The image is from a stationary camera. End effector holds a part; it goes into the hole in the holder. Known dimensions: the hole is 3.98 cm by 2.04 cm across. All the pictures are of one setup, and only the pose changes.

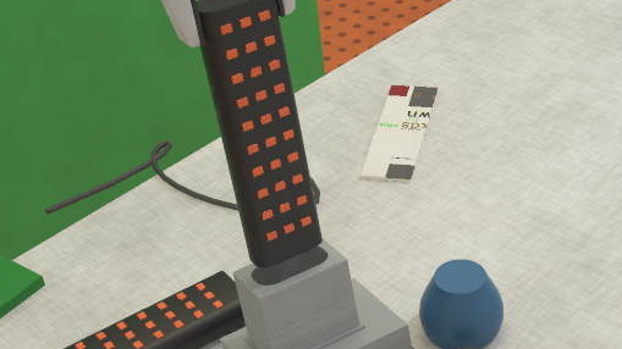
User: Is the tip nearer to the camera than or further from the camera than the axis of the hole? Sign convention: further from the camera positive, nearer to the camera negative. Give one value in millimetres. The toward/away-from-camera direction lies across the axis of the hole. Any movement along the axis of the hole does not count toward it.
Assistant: 0.0
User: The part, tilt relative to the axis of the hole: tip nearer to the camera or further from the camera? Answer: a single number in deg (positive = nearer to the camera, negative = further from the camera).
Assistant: 0
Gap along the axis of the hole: 9.1 mm

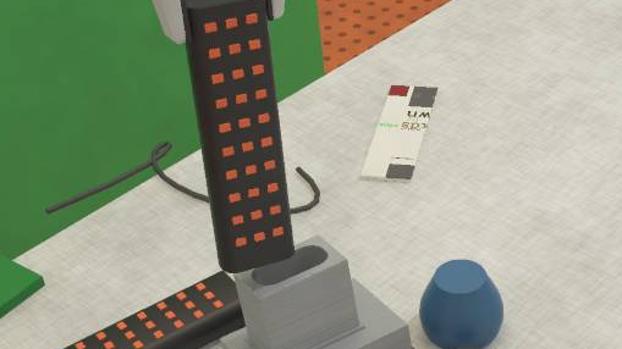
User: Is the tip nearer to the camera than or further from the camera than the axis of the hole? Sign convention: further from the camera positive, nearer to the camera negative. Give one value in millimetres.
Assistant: -5.8
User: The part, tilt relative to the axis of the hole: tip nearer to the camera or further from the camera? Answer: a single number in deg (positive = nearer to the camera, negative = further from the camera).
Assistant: 1
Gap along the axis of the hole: 11.6 mm

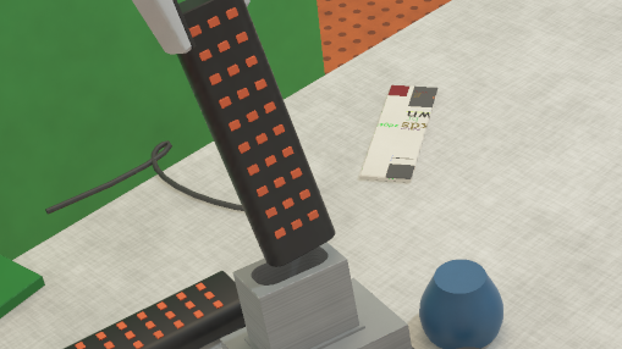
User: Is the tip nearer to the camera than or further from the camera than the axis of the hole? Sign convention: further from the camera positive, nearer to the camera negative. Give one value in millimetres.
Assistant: 1.2
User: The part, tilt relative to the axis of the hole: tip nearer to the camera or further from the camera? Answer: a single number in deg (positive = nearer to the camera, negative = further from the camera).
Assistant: 5
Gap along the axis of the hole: 8.1 mm

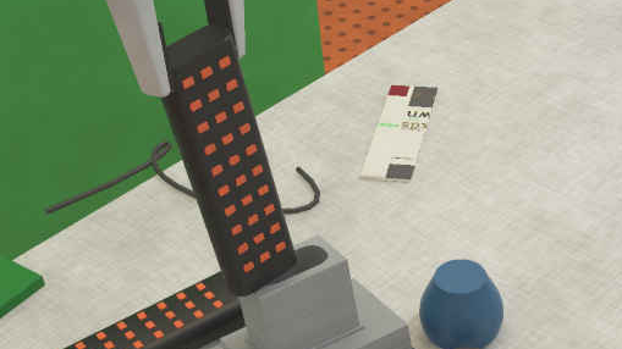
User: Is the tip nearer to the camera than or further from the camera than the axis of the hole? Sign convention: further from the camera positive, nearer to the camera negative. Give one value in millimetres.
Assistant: -6.1
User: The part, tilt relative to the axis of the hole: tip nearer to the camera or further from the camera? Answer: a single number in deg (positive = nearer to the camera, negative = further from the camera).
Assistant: -8
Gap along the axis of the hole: 2.7 mm

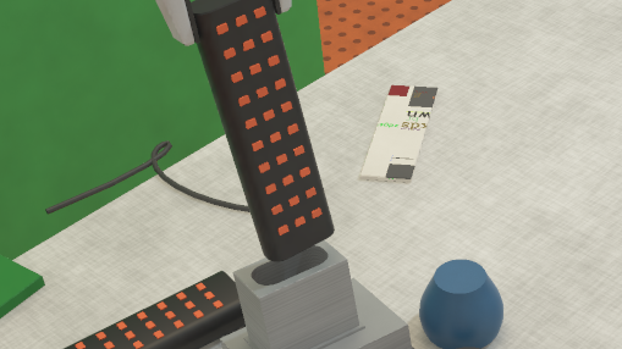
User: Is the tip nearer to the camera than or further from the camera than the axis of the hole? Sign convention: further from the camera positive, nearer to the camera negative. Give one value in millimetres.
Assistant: 0.2
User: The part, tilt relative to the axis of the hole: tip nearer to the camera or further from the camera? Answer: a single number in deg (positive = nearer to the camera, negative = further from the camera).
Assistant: -2
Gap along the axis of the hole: 12.0 mm

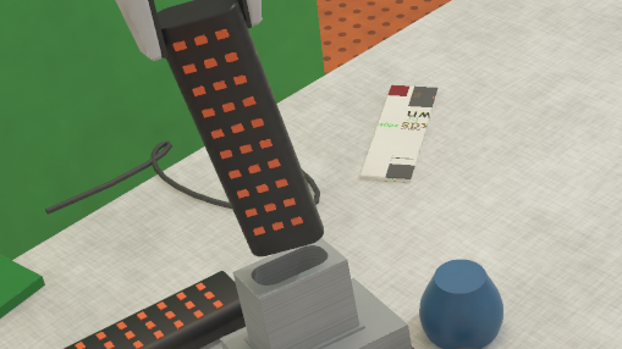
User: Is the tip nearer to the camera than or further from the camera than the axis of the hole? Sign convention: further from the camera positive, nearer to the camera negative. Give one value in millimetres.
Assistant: -2.6
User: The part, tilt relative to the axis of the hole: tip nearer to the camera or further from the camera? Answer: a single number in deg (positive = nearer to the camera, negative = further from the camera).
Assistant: -8
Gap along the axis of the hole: 16.7 mm

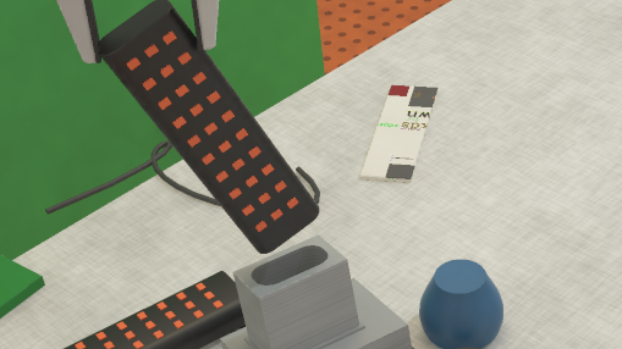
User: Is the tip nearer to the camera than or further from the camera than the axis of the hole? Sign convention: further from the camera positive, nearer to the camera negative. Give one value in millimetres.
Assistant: 1.2
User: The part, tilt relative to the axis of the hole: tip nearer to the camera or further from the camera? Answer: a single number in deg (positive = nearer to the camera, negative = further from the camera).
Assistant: -9
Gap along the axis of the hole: 20.9 mm

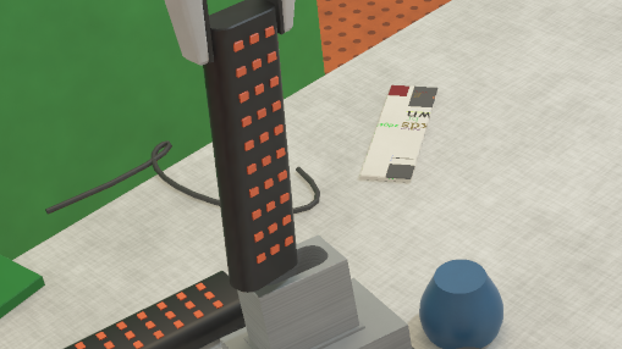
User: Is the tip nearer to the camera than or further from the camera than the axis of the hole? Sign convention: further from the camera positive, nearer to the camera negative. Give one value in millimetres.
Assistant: -13.8
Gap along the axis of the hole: 7.6 mm
